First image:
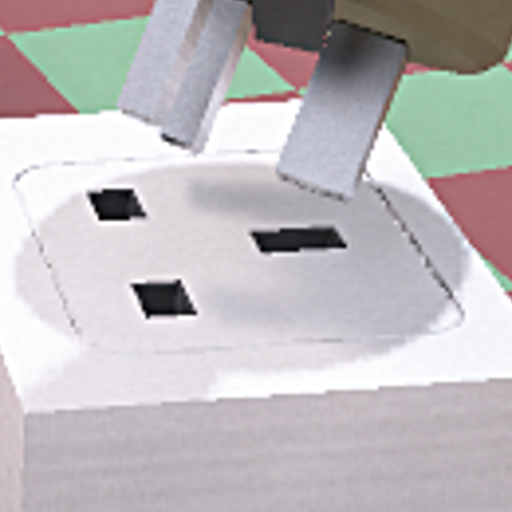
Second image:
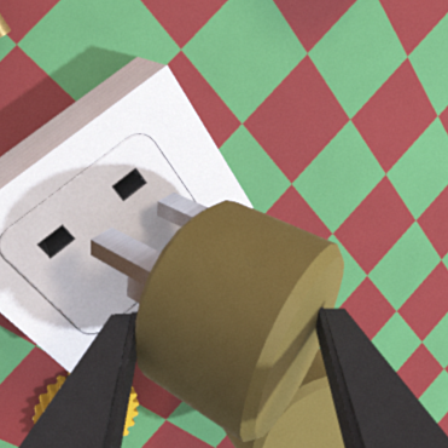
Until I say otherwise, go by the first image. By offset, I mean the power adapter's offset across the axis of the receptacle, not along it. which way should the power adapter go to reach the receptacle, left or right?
left
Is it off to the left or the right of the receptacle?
right
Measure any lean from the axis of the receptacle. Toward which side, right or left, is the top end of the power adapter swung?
right
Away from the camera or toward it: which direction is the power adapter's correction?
Toward the camera.
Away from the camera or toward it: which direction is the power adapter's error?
Away from the camera.
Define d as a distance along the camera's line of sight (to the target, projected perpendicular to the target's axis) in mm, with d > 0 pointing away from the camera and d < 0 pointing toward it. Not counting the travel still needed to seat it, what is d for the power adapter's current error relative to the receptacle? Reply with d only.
2
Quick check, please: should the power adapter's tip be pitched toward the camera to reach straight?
No
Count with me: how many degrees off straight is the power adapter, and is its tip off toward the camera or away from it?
28 degrees, toward the camera.
